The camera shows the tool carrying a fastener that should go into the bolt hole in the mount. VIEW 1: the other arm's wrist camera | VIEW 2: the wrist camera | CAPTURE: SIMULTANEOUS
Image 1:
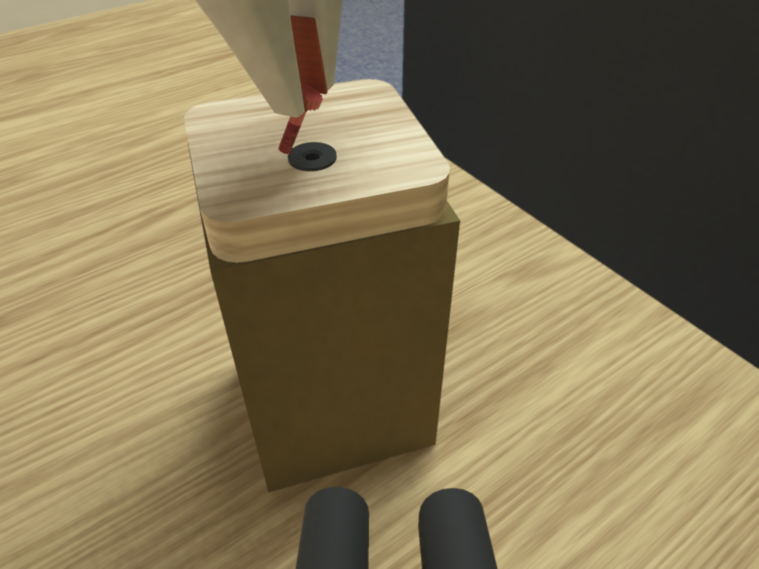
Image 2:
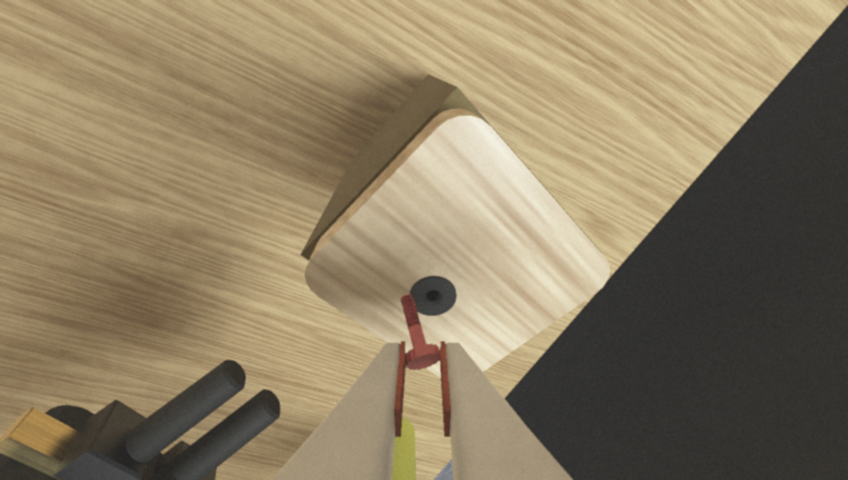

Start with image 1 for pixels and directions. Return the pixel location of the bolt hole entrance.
[312, 154]

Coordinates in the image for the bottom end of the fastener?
[284, 150]

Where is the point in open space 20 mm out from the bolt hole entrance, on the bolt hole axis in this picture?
[306, 94]

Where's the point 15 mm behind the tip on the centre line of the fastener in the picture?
[300, 107]

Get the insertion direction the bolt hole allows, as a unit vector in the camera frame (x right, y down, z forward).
[0.00, 0.72, 0.69]

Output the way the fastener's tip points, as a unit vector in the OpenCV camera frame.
[-0.41, 0.68, 0.61]

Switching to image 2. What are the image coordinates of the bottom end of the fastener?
[406, 297]

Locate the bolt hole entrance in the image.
[433, 297]

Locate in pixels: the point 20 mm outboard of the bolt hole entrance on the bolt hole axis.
[438, 344]

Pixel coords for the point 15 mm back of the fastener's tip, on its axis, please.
[419, 344]

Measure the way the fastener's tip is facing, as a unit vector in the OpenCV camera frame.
[-0.26, -0.73, 0.63]

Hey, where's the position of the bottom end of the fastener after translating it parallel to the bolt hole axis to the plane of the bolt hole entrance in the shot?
[406, 287]

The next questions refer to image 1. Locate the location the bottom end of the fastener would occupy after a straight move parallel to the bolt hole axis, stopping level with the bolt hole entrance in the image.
[286, 164]

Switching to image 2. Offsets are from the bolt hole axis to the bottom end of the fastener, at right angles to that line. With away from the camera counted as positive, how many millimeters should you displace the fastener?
4.4 mm

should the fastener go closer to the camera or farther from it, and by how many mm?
farther from the camera, 4.4 mm

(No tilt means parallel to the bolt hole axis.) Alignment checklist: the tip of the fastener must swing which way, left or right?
right

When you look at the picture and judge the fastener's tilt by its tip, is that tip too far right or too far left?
The tip is too far left.

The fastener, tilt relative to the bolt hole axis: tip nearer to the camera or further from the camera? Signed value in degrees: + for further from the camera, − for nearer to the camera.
-22

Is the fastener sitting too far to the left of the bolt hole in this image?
Yes

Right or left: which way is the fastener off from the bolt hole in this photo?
It's off to the left.

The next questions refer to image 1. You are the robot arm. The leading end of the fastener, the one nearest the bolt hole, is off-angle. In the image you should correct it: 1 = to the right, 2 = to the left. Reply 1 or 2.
1

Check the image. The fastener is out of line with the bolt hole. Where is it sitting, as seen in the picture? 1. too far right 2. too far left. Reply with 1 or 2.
2

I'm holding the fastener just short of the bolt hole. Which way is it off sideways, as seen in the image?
Left.
